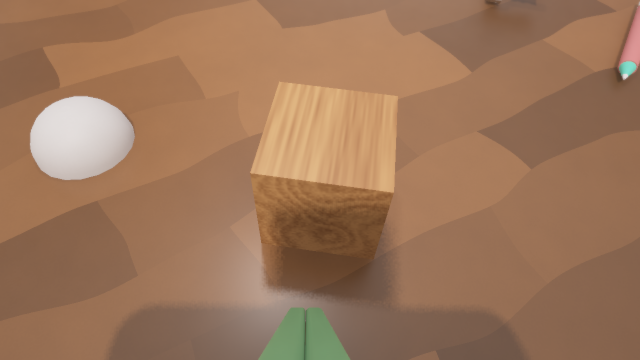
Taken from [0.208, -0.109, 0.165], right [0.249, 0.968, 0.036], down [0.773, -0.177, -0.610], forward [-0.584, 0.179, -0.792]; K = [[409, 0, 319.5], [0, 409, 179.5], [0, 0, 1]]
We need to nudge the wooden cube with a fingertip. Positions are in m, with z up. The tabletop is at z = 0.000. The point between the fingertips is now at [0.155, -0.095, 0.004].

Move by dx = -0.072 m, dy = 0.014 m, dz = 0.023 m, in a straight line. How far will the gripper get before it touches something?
About 0.031 m

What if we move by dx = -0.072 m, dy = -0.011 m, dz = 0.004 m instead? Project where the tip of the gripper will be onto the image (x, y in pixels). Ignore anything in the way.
[248, 174]

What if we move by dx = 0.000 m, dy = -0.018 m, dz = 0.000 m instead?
[261, 327]

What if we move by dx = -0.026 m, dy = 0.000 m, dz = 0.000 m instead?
[291, 257]
